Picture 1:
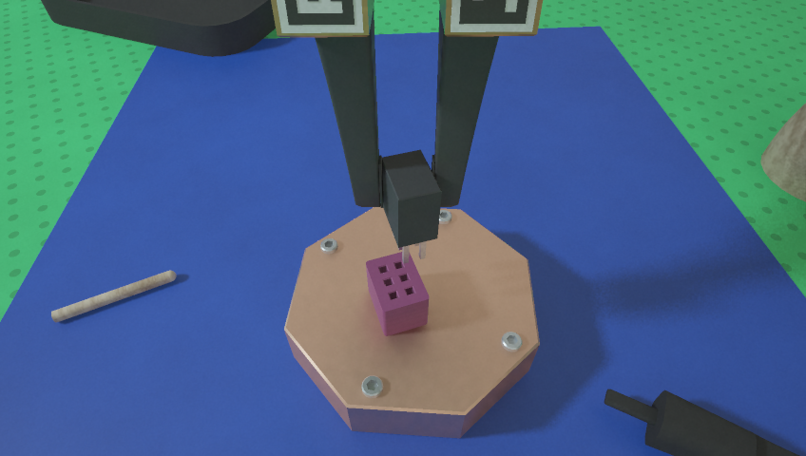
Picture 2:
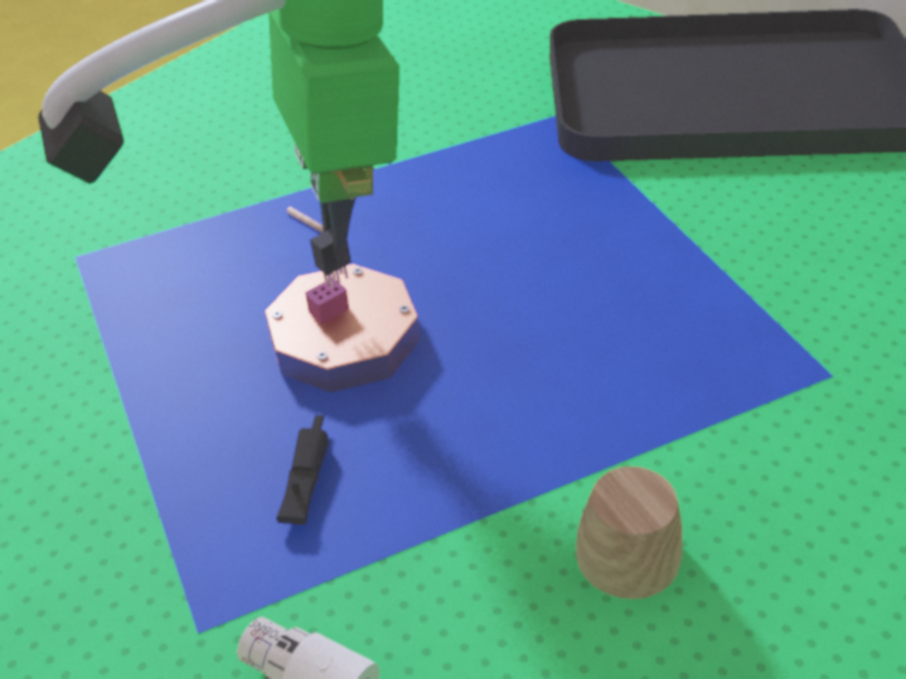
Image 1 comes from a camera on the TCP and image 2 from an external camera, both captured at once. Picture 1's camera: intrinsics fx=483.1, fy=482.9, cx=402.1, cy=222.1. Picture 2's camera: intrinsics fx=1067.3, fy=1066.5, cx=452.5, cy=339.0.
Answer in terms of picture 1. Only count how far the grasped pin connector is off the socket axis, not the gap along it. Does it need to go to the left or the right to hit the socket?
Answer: left

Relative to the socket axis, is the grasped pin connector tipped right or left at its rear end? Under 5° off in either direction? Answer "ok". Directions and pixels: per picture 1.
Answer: ok

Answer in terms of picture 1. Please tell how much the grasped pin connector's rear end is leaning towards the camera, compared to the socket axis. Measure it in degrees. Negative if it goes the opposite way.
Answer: 2

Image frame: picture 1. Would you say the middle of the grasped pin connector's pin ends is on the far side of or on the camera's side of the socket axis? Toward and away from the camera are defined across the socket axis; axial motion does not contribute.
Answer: Far side

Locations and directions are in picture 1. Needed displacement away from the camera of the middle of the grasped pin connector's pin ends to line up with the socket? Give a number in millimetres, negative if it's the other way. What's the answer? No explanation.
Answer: -6.1

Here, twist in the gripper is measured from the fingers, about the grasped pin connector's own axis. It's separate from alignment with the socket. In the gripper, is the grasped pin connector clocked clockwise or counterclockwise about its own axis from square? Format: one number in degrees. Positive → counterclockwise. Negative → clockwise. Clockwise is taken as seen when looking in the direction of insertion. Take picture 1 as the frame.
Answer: 17
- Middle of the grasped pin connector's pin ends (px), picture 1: [408, 245]
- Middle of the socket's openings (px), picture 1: [396, 279]
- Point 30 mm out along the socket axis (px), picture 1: [394, 210]
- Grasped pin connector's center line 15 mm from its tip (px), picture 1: [409, 212]
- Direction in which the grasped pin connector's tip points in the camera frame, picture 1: [0.00, 0.65, 0.76]
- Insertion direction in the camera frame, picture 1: [0.00, 0.68, 0.74]
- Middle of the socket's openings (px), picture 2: [325, 290]
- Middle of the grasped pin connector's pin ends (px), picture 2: [336, 280]
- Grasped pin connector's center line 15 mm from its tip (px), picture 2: [332, 258]
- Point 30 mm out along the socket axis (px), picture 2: [318, 247]
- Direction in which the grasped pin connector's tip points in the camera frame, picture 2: [0.07, 0.71, 0.70]
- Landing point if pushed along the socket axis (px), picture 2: [338, 291]
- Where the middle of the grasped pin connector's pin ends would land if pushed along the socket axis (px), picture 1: [408, 263]
